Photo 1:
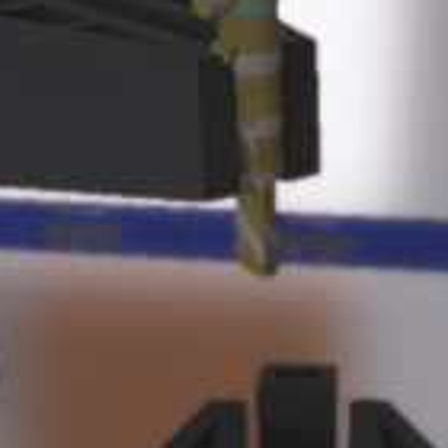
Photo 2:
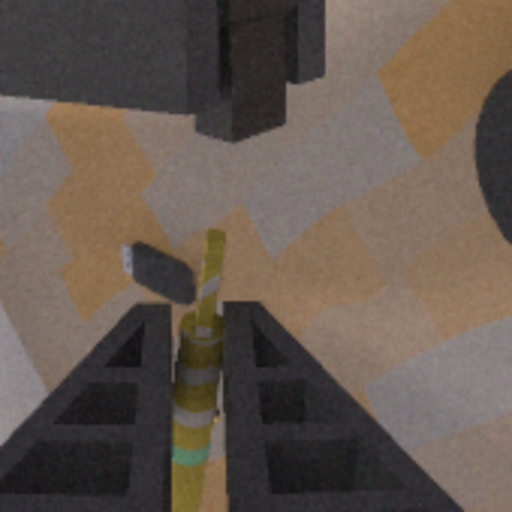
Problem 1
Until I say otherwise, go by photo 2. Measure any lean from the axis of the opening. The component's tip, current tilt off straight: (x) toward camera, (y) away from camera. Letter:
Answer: x

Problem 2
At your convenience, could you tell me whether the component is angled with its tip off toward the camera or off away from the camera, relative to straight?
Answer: Toward

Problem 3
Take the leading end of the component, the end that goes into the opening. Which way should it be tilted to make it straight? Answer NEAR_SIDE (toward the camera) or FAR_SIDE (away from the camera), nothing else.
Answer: FAR_SIDE

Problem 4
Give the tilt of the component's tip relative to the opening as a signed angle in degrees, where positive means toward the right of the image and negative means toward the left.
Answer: +8°

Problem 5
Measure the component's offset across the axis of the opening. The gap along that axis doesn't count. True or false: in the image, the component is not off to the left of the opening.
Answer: False

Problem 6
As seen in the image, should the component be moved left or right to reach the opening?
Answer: Right

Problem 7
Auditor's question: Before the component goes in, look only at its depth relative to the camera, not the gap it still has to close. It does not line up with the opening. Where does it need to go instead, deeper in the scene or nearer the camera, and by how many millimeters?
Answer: Deeper in the scene, 3.3 mm

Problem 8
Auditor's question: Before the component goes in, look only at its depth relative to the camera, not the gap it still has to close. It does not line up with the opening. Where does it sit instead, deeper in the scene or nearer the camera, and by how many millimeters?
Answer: Nearer the camera, 3.3 mm

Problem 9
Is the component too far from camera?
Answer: No
